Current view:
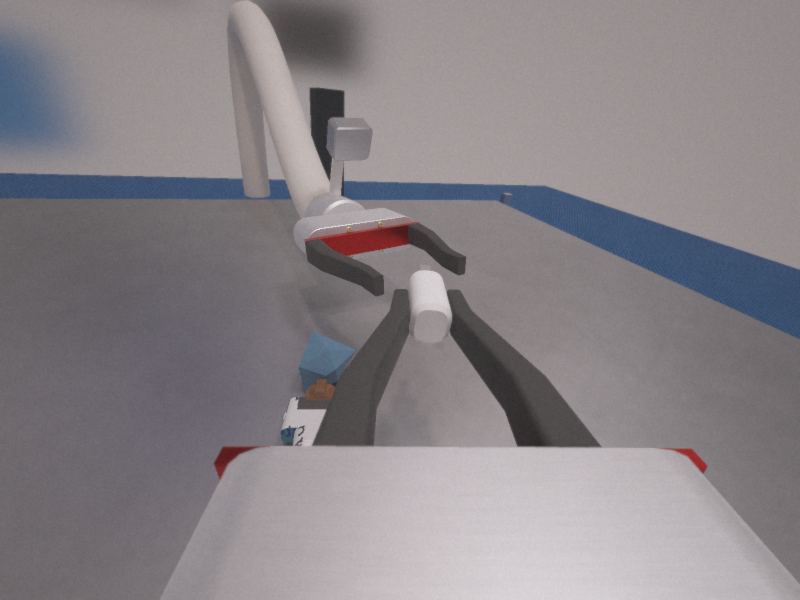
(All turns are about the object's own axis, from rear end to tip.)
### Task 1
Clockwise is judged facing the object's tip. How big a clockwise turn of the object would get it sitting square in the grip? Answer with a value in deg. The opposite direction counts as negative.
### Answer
6

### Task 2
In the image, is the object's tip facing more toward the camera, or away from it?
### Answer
Away

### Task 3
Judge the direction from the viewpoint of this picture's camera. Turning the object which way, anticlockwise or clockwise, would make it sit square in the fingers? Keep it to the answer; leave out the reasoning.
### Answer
Anticlockwise

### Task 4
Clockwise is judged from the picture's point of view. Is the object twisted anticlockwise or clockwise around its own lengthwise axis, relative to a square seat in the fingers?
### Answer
Clockwise
